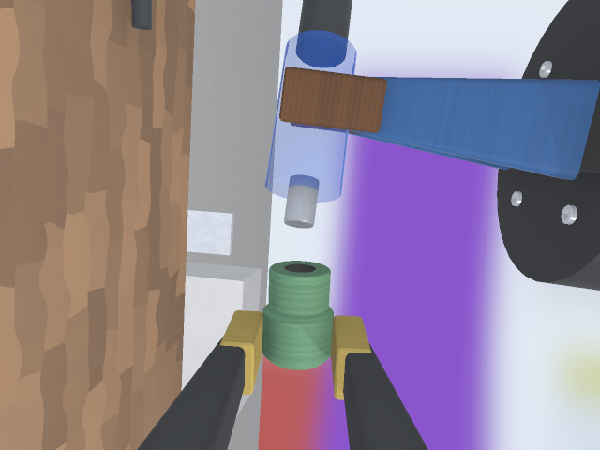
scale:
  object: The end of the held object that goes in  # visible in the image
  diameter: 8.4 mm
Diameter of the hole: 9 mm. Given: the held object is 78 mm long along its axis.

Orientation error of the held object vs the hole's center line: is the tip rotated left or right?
Left
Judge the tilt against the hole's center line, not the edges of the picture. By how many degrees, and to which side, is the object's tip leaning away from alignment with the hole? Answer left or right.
5 degrees, left
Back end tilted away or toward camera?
away
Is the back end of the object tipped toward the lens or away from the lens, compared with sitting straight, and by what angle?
Away from the lens, 24°
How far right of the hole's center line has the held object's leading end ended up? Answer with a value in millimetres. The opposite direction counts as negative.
-0.9
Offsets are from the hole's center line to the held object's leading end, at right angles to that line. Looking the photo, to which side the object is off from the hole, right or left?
Left
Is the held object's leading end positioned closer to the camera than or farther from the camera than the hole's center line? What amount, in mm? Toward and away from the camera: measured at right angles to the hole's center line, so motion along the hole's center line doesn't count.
Closer, 2.9 mm
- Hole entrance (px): (300, 268)
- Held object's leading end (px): (298, 224)
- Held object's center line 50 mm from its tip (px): (319, 63)
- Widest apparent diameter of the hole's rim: 31 px
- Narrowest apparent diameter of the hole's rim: 8 px
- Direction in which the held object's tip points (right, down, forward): [-0.13, 0.97, -0.23]
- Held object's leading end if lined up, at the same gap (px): (301, 222)
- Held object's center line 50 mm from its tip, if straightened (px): (306, 31)
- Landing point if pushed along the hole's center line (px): (296, 270)
